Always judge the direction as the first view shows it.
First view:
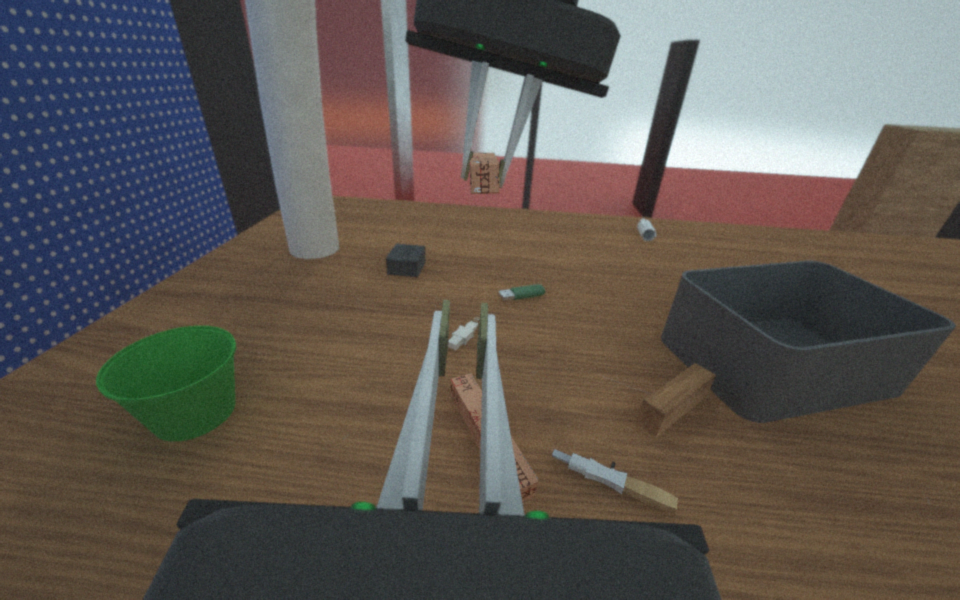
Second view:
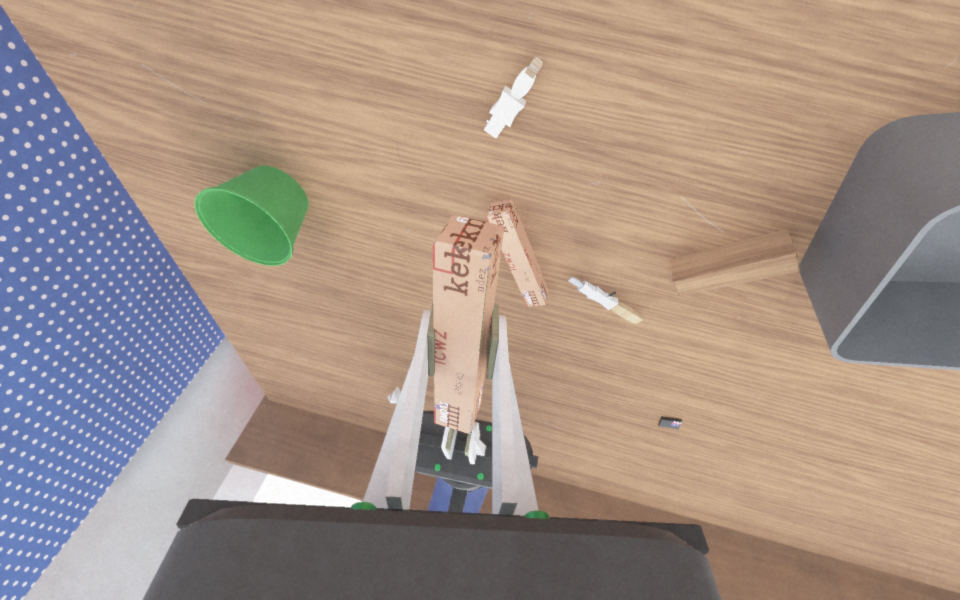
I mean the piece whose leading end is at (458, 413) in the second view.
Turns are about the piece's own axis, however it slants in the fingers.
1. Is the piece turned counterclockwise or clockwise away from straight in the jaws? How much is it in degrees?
counterclockwise, 15°
